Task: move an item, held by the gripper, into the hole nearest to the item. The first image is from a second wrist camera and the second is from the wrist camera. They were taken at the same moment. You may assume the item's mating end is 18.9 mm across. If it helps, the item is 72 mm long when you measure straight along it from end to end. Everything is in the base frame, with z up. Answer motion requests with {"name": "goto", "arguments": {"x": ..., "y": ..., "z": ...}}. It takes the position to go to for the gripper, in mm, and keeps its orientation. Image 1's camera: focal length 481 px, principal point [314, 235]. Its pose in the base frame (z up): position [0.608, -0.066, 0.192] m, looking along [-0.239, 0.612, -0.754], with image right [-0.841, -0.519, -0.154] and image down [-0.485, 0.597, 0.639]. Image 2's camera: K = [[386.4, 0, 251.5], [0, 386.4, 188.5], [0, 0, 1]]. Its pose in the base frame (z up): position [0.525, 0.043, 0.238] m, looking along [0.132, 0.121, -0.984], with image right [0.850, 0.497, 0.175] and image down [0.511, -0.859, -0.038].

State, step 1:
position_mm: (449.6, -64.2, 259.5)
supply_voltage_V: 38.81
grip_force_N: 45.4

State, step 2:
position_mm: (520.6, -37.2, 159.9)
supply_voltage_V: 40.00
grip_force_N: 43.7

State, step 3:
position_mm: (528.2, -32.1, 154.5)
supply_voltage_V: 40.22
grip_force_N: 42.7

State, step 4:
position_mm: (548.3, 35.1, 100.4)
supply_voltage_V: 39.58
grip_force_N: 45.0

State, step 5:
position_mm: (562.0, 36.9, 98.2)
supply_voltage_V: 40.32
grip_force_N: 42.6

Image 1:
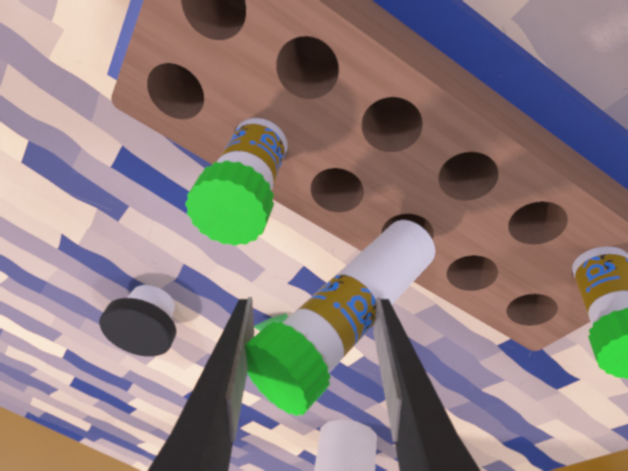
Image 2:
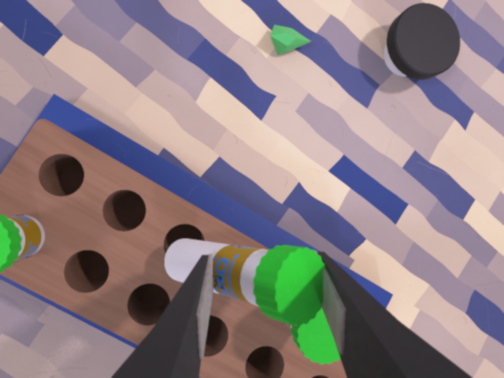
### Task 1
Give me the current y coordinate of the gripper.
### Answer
36.9 mm
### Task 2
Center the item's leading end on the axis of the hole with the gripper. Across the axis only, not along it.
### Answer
{"name": "goto", "arguments": {"x": 559.9, "y": 42.2, "z": 98.2}}
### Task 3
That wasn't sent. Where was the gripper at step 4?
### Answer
(548.3, 35.1, 100.4)
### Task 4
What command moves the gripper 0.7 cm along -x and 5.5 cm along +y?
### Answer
{"name": "goto", "arguments": {"x": 555.0, "y": 91.9, "z": 98.2}}
